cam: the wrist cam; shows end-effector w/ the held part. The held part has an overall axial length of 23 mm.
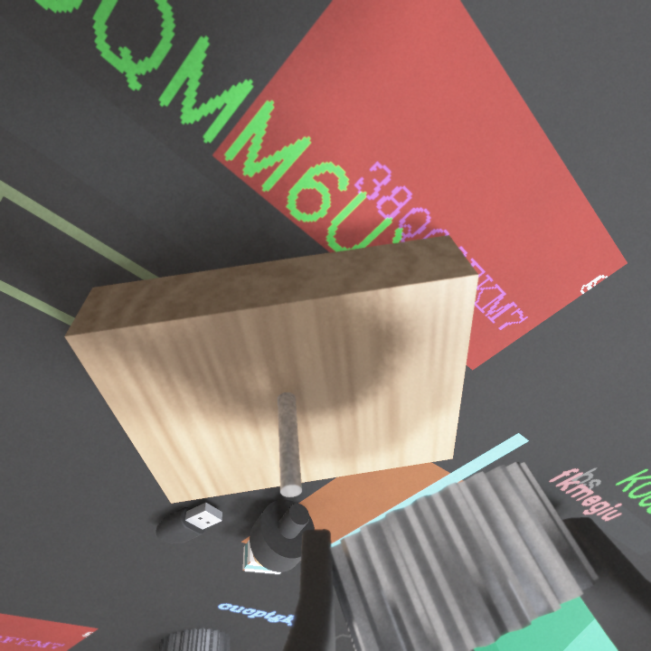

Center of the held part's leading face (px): (425, 512)
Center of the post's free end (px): (291, 491)
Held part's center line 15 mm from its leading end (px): (459, 584)
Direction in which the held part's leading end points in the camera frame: [-0.35, -0.77, 0.54]
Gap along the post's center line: 12 mm
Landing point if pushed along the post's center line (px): (411, 466)
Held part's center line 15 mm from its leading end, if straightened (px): (447, 584)
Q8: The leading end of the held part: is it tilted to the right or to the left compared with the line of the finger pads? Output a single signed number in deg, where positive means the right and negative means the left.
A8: -18
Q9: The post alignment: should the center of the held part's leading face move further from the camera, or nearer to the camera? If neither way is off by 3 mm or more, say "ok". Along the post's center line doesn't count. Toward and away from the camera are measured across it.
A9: ok
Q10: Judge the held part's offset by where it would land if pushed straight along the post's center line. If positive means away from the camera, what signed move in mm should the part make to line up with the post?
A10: +1 mm
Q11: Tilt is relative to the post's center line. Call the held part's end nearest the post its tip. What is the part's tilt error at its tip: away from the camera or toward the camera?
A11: The tip is off by 18° toward the camera.
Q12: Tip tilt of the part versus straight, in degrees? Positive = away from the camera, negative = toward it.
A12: -18°
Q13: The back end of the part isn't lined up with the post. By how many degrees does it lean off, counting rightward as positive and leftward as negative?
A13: +12°
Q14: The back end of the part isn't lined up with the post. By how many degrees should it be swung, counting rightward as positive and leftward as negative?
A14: -12°
